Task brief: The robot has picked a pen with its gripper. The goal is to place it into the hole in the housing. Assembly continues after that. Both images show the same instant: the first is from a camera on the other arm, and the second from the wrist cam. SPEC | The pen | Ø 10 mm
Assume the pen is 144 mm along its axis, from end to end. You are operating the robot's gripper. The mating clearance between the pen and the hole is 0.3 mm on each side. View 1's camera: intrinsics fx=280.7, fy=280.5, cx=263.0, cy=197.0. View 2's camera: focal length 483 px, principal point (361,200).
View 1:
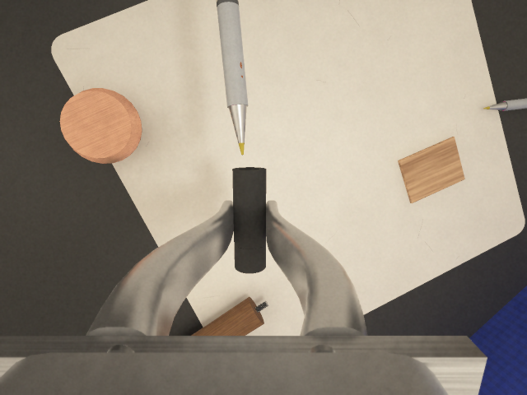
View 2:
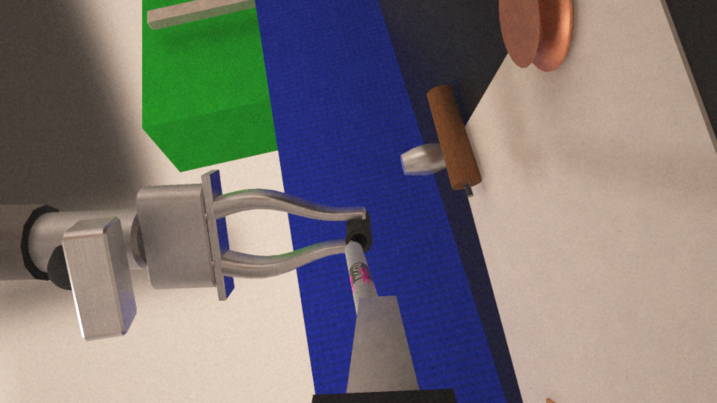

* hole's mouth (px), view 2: (358,241)
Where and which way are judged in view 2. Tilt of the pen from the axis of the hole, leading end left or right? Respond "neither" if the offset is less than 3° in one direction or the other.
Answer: left
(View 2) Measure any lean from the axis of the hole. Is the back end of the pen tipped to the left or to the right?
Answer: right
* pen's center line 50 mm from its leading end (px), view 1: (231,44)
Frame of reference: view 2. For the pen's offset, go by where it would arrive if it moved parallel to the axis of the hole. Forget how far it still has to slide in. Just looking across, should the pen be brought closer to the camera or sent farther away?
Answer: farther away
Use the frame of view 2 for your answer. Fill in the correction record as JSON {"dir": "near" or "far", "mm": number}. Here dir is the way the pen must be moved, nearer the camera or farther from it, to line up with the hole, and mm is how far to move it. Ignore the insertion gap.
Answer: {"dir": "far", "mm": 2.6}
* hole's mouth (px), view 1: (249,168)
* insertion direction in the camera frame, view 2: [-0.01, -0.24, 0.97]
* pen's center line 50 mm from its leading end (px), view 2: (357,263)
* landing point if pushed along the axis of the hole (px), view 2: (351,237)
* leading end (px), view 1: (242,154)
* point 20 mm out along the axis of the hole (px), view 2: (358,252)
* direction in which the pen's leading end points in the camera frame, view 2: [-0.08, -0.15, 0.99]
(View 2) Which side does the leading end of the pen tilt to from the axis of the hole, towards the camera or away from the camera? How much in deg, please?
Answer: away, 5°
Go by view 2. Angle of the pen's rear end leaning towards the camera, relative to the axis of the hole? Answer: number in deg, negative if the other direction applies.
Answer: 5
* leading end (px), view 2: (351,241)
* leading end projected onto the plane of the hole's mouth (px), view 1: (242,169)
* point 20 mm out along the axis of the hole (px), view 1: (248,127)
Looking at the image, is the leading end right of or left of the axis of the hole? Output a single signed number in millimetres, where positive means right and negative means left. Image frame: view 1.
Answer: -3.2
